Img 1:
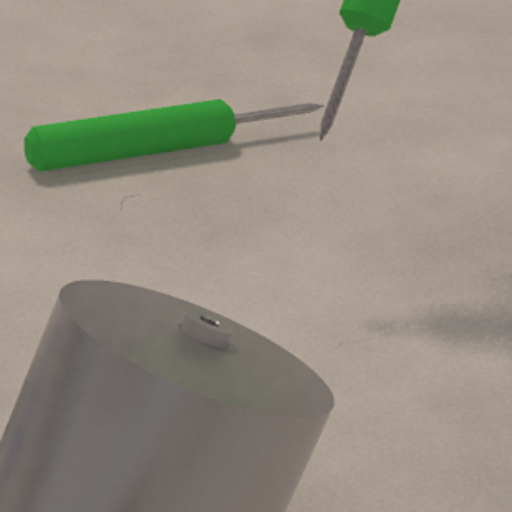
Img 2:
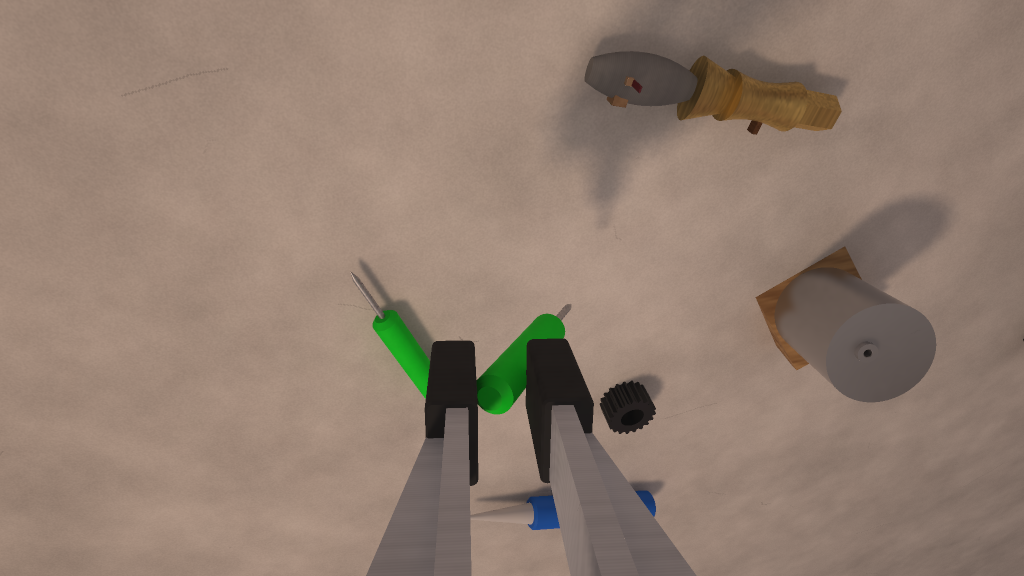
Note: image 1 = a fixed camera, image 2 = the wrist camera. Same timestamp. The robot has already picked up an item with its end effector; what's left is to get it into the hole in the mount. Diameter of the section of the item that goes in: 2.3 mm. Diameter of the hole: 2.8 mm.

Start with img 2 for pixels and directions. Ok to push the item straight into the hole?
No. Tilt the item's back end 20.1 degrees right, pivoting on its tip. Move the item 107 mm right and 22 mm down in the image. Then slide it straight in.

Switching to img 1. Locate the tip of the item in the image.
(320,141)

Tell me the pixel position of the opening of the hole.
(210,321)

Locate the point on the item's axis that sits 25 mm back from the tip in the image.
(365,18)

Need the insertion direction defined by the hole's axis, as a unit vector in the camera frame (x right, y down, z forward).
[-0.34, 0.89, 0.29]

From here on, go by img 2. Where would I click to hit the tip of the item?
(570,304)

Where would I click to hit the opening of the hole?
(868,353)

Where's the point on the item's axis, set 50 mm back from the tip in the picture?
(519,363)

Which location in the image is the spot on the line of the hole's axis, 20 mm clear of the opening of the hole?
(901,378)

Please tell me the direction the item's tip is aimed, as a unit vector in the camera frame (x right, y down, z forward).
[0.35, -0.29, 0.89]

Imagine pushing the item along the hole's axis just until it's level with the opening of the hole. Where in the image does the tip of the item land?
(567,293)

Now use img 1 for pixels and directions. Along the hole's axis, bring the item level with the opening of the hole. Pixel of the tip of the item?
(297,194)
